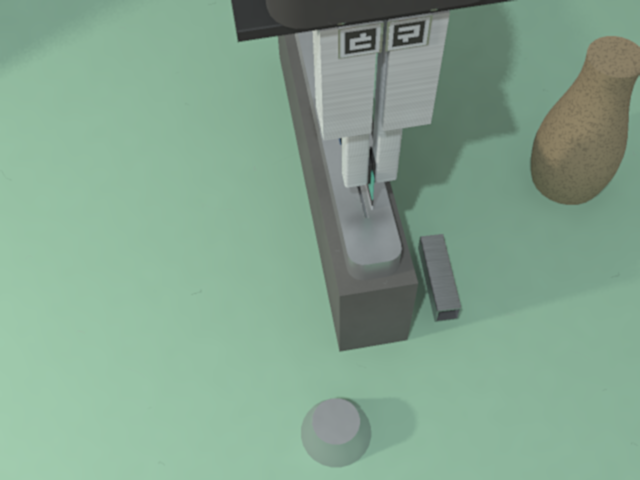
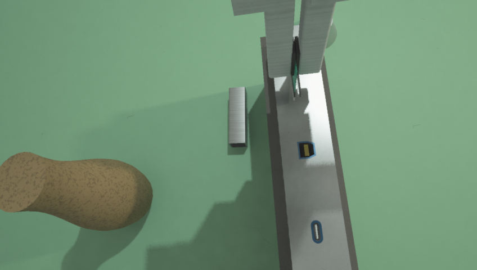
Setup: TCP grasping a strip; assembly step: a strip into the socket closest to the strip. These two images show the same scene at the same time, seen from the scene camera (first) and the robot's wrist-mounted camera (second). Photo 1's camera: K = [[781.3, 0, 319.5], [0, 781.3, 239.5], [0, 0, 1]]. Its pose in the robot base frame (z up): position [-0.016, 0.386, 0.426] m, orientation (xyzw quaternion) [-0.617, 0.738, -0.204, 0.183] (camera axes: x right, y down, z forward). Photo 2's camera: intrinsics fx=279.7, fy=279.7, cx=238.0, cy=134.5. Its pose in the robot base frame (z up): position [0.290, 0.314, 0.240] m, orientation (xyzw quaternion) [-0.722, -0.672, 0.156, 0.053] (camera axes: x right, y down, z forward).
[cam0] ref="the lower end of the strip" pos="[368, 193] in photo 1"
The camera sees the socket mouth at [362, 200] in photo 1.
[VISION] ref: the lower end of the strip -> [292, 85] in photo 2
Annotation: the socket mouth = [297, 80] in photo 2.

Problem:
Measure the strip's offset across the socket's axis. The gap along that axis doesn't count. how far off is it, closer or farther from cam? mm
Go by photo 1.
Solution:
farther, 4.2 mm
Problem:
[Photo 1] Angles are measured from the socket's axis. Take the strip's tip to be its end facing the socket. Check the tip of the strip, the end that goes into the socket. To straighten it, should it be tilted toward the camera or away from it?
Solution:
Toward the camera
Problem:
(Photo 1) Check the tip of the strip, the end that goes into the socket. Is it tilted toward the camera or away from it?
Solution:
Away from it
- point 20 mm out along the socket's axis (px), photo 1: [363, 178]
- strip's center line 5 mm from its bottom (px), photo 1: [368, 188]
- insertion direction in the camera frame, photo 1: [0.02, 0.53, 0.85]
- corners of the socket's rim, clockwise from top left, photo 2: [294, 64], [297, 64], [301, 96], [298, 96]
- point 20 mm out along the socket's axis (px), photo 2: [299, 62]
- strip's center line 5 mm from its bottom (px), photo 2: [292, 81]
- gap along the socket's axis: 0.8 mm
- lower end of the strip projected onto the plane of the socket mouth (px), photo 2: [292, 86]
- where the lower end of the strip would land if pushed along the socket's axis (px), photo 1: [368, 194]
